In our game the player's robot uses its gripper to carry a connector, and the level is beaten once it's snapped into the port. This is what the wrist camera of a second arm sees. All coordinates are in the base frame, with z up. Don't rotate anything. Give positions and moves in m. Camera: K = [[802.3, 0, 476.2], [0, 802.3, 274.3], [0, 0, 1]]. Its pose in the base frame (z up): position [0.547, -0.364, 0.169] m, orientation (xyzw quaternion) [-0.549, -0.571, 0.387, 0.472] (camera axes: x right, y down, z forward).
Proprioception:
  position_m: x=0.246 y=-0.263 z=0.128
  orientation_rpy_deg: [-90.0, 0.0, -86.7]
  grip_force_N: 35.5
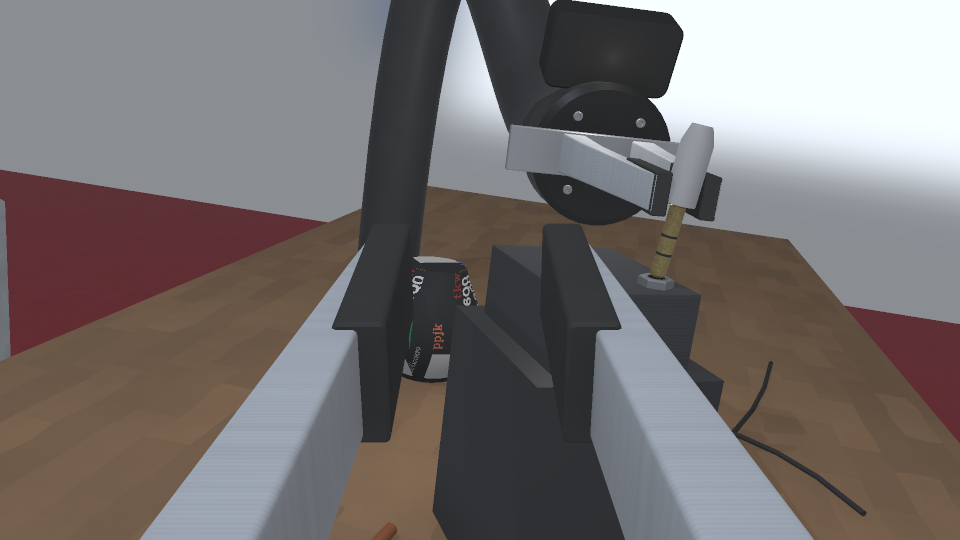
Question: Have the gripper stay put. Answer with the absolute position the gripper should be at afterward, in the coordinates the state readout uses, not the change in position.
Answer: x=0.246 y=-0.263 z=0.128
